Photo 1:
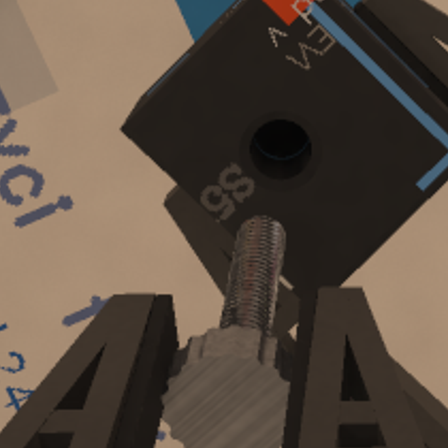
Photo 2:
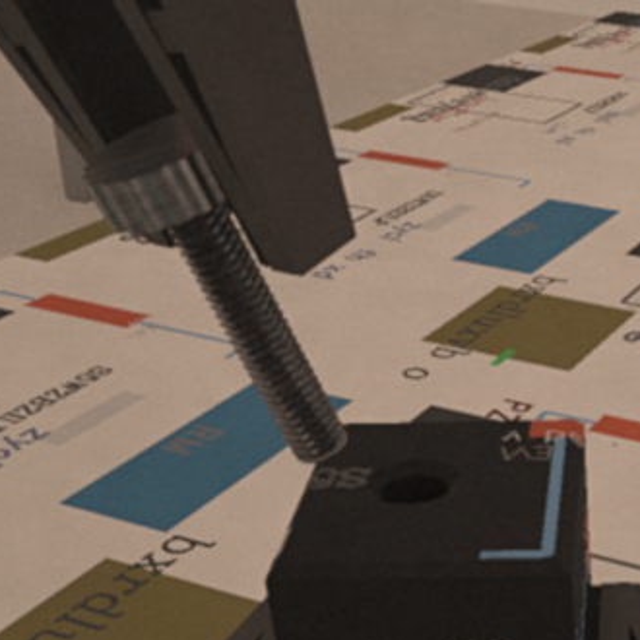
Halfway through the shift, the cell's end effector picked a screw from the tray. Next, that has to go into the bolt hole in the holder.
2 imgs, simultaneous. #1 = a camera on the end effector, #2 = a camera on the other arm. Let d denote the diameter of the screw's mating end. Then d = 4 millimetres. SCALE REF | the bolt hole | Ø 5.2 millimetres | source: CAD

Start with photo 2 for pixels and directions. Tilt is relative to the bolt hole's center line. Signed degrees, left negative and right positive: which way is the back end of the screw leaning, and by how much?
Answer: -17°
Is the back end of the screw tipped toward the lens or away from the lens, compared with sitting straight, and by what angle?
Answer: Toward the lens, 5°
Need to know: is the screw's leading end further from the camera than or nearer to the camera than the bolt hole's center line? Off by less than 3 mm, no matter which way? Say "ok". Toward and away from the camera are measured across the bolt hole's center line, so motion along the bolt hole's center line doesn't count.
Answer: ok
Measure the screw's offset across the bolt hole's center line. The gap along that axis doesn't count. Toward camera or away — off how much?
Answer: 1.9 mm toward the camera.
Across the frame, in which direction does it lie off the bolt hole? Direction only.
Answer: left
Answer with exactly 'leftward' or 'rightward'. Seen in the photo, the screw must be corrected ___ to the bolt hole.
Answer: rightward
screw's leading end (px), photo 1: (262, 235)
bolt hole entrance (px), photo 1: (280, 151)
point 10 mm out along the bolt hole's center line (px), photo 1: (279, 175)
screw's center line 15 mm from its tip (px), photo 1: (243, 341)
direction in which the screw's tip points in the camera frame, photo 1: [0.01, -0.47, 0.88]
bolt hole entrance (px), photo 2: (412, 481)
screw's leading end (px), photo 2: (322, 447)
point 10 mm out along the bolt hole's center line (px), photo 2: (398, 354)
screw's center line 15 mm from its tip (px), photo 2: (221, 262)
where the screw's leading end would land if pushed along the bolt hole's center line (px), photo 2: (330, 504)
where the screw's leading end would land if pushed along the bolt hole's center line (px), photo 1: (263, 222)
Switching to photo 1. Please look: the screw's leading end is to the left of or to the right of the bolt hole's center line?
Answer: left
